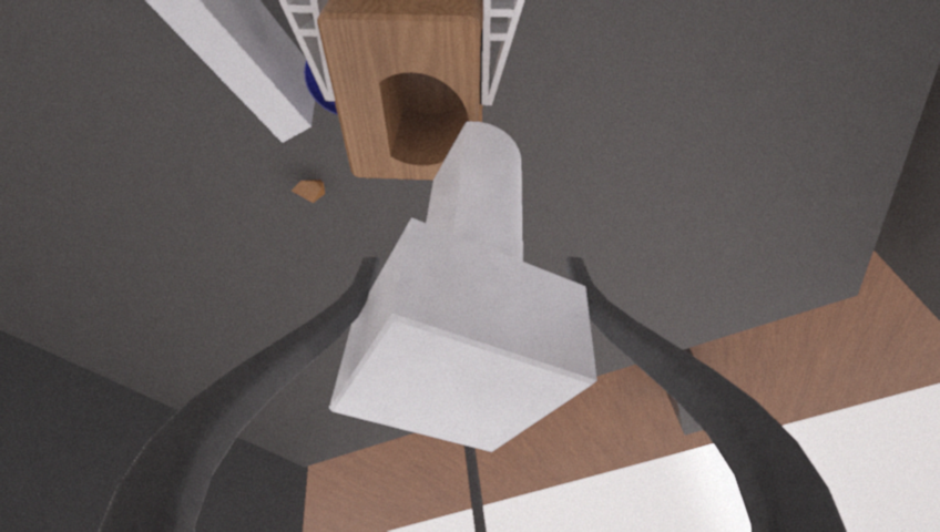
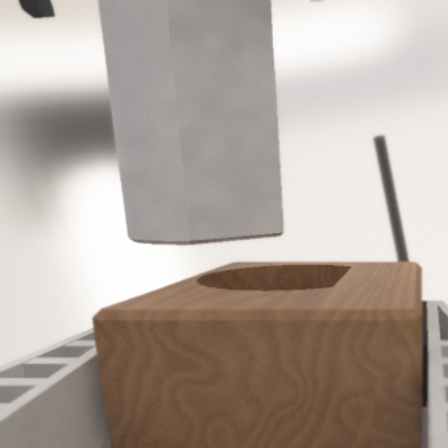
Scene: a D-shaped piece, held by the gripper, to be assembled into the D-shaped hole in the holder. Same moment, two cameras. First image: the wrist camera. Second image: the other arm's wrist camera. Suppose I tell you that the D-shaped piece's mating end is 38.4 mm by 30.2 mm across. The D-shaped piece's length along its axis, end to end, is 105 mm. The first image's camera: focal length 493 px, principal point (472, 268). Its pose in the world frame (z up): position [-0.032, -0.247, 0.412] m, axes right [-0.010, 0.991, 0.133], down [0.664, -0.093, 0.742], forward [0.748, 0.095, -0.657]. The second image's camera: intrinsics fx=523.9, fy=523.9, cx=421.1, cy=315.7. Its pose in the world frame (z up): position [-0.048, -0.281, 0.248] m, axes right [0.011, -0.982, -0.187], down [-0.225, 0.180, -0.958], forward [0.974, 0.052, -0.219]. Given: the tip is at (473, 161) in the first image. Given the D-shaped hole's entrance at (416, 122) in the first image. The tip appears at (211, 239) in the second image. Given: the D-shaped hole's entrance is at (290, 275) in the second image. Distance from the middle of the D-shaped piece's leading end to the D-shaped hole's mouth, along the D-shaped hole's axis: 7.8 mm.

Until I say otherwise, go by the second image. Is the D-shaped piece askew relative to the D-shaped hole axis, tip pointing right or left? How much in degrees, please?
0°
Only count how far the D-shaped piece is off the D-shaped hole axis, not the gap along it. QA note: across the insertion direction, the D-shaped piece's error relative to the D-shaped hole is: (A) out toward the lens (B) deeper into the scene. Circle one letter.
B
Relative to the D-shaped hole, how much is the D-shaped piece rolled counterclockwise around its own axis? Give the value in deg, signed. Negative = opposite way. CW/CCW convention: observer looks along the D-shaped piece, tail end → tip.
-27
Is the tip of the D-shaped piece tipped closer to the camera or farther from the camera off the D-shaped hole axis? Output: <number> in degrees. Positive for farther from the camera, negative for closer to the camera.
0
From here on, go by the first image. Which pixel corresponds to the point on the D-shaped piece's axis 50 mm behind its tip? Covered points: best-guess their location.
(465, 250)
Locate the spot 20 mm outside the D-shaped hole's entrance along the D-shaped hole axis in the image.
(409, 152)
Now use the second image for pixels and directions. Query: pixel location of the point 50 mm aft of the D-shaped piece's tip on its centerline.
(192, 29)
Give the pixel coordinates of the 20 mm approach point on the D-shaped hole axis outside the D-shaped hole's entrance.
(285, 190)
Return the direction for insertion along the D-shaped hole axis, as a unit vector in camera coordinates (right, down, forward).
[0.00, 0.97, 0.22]
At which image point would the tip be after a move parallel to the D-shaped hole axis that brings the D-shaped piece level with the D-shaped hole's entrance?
(213, 268)
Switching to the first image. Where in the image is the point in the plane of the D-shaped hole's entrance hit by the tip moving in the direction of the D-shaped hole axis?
(474, 150)
